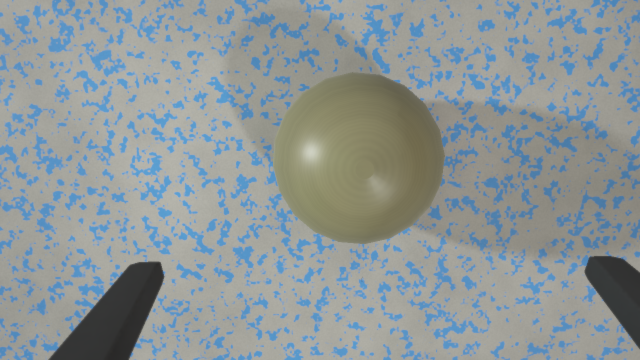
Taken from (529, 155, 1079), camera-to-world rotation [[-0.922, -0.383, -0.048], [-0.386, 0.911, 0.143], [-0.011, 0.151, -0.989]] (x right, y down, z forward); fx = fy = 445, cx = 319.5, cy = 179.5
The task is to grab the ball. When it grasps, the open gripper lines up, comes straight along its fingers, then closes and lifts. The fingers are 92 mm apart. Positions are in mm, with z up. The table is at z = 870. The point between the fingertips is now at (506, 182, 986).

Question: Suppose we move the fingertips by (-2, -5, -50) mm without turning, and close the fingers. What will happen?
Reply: The fingers miss it, and close on air.

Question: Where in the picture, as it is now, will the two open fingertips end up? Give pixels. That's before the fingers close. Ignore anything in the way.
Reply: (227, 205) and (510, 201)

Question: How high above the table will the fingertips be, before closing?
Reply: 67 mm
